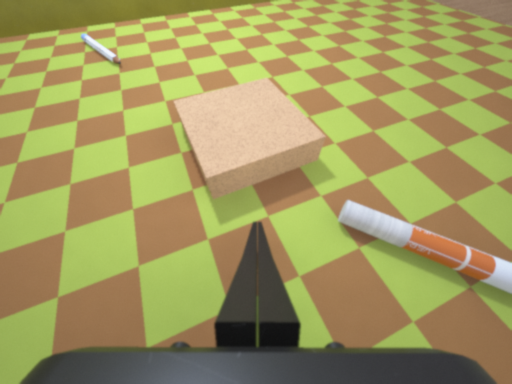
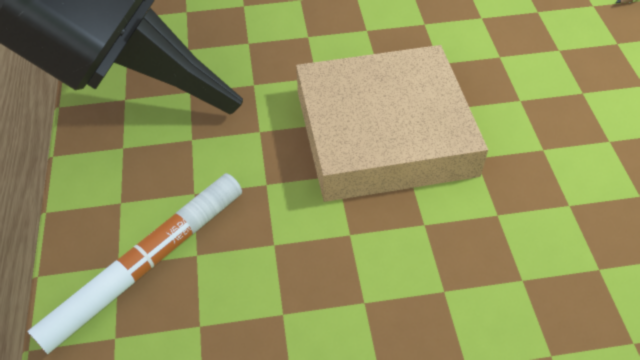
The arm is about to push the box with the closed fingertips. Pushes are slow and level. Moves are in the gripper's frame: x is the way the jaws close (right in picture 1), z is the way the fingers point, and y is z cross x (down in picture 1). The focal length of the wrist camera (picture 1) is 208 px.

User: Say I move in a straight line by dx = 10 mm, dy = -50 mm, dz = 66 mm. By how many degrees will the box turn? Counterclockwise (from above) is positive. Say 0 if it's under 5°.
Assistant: 16
